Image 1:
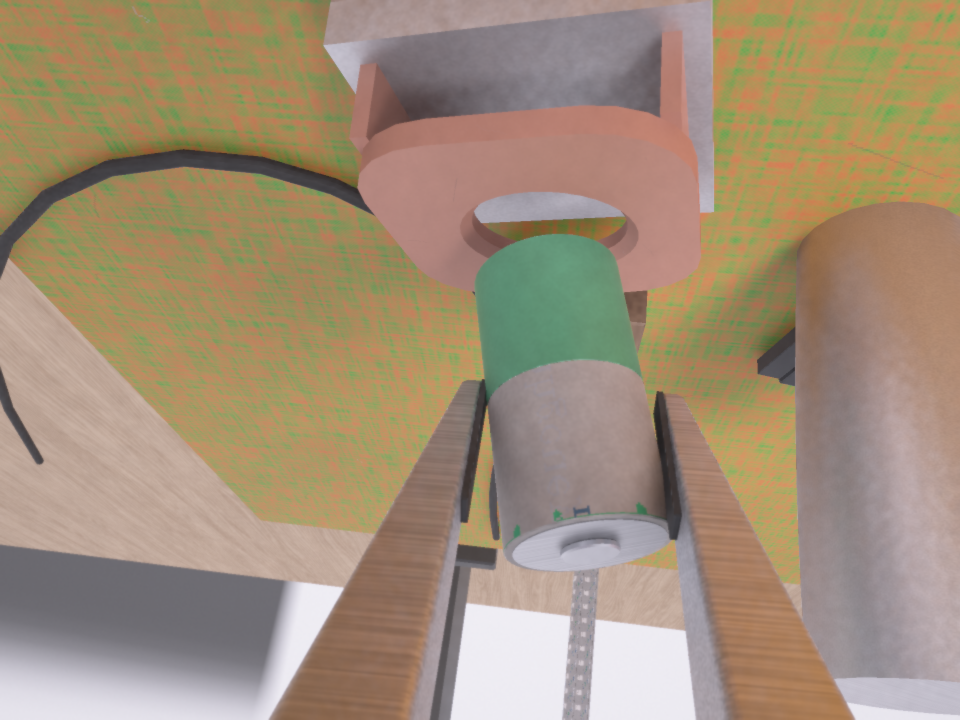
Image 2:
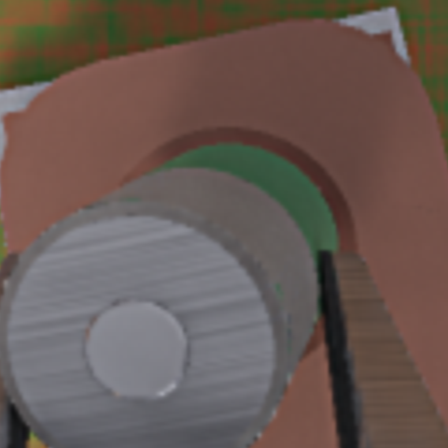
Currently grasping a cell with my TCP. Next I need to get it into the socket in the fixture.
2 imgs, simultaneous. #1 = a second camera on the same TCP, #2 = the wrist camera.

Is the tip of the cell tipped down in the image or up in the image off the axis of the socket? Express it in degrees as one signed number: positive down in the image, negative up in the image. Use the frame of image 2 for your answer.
-12.7
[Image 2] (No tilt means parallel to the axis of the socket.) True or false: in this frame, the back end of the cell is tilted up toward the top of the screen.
False
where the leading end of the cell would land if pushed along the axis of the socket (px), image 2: (227, 253)
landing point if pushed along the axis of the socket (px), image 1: (548, 236)
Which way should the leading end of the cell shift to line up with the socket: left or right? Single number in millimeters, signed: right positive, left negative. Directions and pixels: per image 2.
0
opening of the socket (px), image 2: (228, 254)
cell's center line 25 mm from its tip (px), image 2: (191, 291)
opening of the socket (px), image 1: (548, 235)
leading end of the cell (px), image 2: (230, 250)
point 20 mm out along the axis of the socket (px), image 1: (541, 338)
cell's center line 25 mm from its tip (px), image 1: (565, 400)
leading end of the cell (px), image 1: (545, 278)
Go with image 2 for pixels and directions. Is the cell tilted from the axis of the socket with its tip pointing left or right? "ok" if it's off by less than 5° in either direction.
right
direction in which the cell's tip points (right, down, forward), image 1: [-0.09, -0.86, 0.51]
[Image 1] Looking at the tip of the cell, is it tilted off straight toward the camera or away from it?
Away
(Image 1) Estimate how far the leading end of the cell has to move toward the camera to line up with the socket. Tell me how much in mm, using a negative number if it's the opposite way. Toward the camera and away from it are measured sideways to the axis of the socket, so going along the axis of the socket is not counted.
0
